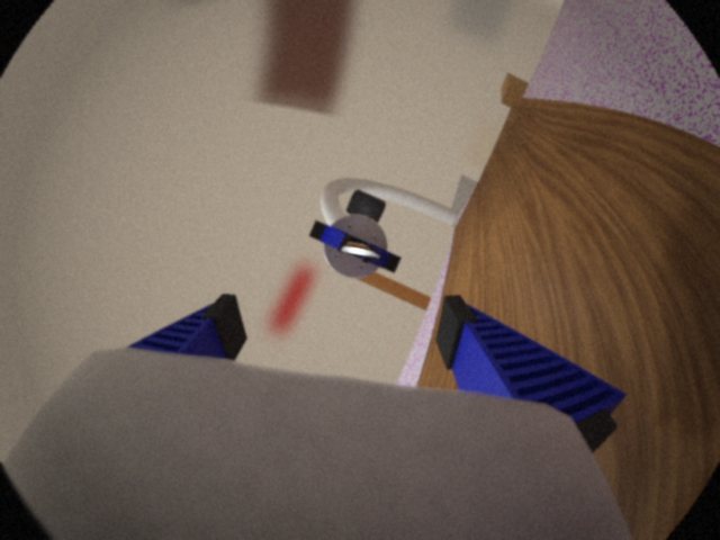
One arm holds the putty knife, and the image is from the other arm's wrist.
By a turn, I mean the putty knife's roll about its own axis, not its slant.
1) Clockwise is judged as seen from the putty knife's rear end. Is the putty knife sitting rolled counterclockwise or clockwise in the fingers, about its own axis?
Clockwise
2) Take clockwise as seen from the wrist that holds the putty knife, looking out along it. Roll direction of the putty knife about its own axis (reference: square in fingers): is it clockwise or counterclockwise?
Clockwise
